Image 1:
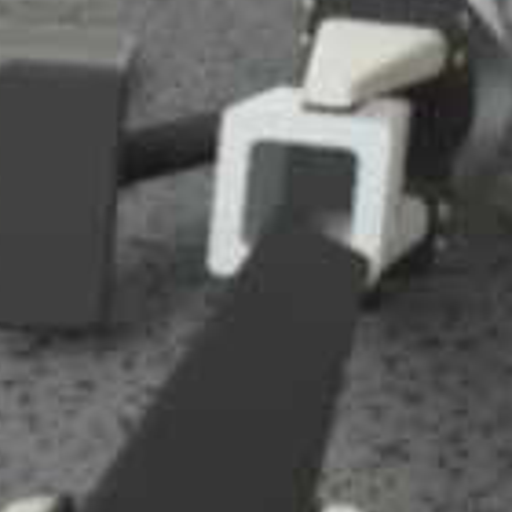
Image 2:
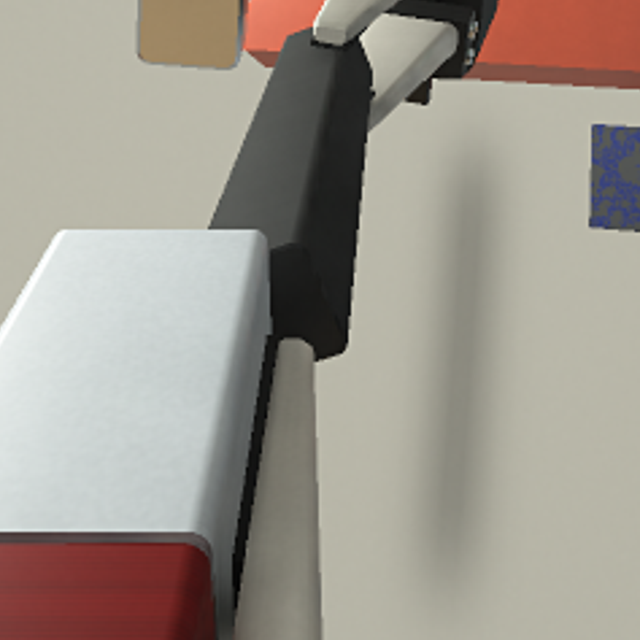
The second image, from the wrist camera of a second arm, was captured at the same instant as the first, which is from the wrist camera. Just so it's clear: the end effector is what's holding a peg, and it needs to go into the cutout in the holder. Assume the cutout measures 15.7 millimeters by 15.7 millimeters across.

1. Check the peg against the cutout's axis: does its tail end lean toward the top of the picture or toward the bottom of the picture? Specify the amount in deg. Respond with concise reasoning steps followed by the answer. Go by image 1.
Tip at (300, 281)
50 mm back along its center line: (241, 417)
If it were straight, that would be at (227, 394)
The difference has a component of 23.2 px toward the bottom of the picture
At about 10.09 px/mm, that's 23.2 / 10.09 = 2.3 mm
Its tail end leans asin(2.3 / 50) = 3° that way, so its tip points toward the top of the picture
So: down, 3°
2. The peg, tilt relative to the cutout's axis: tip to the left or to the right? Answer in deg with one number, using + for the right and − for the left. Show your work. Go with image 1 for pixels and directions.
Tip at (300, 281)
50 mm back along its center line: (241, 417)
If it were straight, that would be at (227, 394)
The difference has a component of 13.1 px to the right
At about 10.17 px/mm, that's 13.1 / 10.17 = 1.3 mm
Its tail end leans asin(1.3 / 50) = 1° that way, so its tip points to the left
So: -1
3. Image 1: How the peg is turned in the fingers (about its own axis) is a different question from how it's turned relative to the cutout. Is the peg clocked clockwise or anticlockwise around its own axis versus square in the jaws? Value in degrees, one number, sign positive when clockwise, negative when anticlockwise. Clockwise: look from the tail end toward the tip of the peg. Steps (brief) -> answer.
Across its tip, its midline runs from (249, 256) to (351, 306)
Square in the fingers, that would run from (244, 280) to (356, 282)
So it's rolled about 26° clockwise
So: 26
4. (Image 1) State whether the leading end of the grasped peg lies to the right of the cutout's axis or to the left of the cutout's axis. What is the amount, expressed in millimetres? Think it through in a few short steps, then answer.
Tip at (300, 281), cutout at (299, 198)
Gap along the axis ≈ 3.3 mm
Pushed straight in, it lands at (304, 276)
Its miss has a component of 3.9 px to the right
Scale that way ≈ 7.14 px/mm
Offset = 3.9 / 7.14 = 0.5 mm
So: right, 0.5 mm
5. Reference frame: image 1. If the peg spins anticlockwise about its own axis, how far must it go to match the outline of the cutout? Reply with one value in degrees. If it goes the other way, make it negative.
21
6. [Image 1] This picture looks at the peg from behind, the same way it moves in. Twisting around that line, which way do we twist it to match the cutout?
Counterclockwise.
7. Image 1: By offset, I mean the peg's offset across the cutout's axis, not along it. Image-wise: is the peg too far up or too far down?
Too far down
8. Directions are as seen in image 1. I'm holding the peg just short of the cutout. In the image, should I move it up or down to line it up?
up
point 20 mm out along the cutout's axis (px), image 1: (276, 223)
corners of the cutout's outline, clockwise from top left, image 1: (249, 136), (361, 148), (349, 259), (238, 247)
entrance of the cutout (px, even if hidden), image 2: (166, 322)
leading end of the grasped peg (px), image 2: (266, 317)
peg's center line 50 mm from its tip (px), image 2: (308, 142)
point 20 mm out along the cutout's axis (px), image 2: (196, 229)
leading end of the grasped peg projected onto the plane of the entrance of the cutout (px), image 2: (263, 335)
